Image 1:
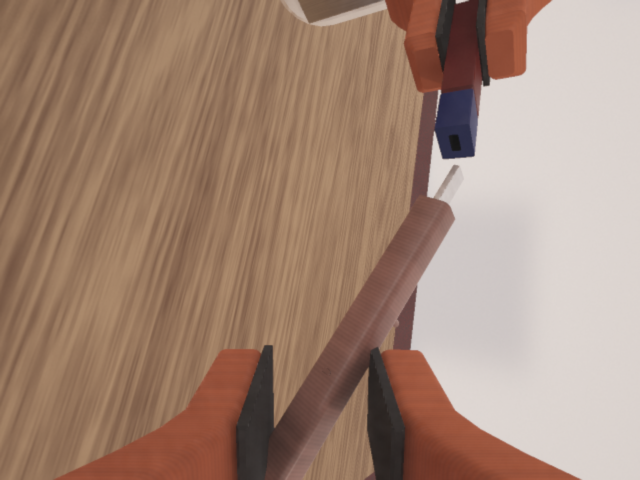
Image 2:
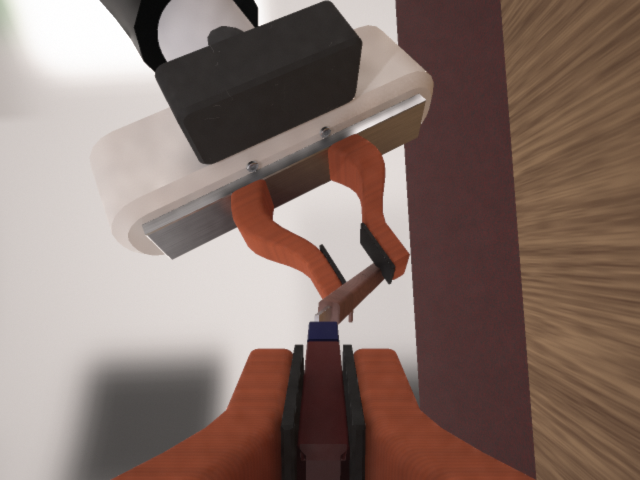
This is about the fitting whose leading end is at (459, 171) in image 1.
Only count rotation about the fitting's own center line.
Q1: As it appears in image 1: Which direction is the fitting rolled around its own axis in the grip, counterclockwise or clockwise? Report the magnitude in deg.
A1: Counterclockwise, 34.0 degrees

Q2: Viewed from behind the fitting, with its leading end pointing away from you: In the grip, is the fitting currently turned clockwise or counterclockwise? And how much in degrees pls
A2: Counterclockwise, 34.0 degrees

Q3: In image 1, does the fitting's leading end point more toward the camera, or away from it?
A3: Away

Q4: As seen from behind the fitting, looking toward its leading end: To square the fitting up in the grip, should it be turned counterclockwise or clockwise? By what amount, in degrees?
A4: Clockwise, 34.0 degrees

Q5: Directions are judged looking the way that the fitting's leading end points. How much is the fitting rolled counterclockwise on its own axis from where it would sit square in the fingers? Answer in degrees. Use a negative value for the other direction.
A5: 34.0
